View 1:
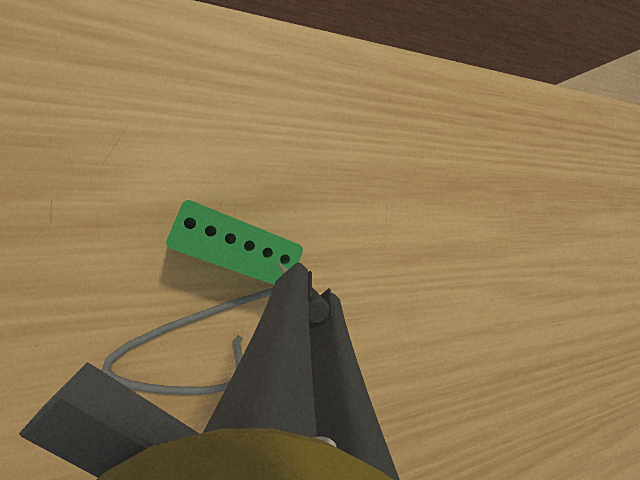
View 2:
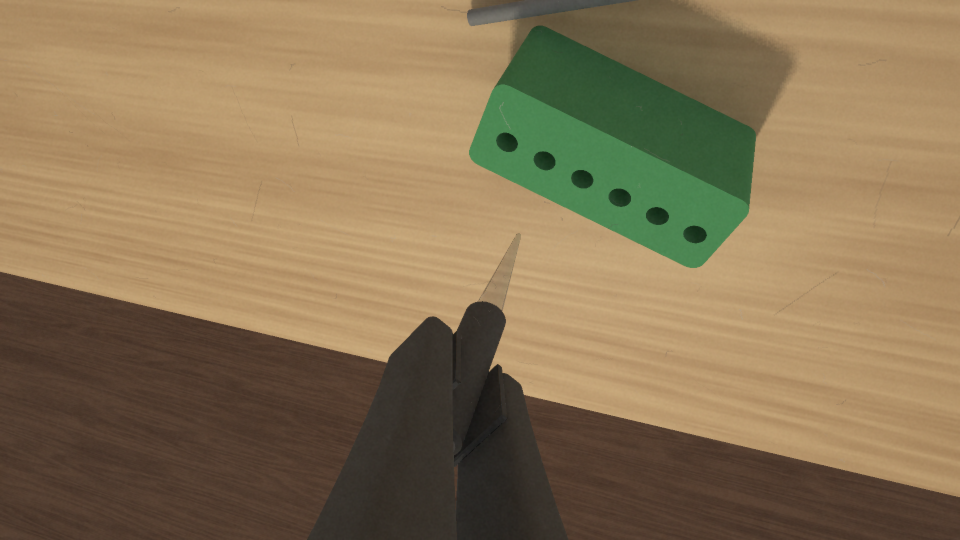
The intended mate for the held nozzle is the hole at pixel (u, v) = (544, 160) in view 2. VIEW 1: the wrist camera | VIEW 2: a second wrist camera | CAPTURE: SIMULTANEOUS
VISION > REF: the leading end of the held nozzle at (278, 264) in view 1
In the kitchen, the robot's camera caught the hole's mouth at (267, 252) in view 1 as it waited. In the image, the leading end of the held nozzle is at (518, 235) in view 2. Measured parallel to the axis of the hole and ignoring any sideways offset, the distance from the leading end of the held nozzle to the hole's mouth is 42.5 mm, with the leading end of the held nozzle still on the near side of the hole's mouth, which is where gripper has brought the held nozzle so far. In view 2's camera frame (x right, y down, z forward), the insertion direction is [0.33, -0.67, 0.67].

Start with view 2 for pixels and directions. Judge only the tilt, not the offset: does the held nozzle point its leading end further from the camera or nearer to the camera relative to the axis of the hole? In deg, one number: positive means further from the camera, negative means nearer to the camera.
11

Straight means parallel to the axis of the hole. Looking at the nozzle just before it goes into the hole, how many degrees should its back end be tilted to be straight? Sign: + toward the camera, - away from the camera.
-11°

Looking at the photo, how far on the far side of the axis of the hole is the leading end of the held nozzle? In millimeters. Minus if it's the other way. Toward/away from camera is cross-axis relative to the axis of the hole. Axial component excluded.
-6.4
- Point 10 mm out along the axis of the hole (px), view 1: (271, 253)
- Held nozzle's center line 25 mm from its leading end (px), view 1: (288, 275)
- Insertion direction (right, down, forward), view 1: [-0.39, 0.01, 0.92]
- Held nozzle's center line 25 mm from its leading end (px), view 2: (497, 287)
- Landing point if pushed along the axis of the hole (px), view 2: (557, 148)
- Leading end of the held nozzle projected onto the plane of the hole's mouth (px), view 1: (261, 260)
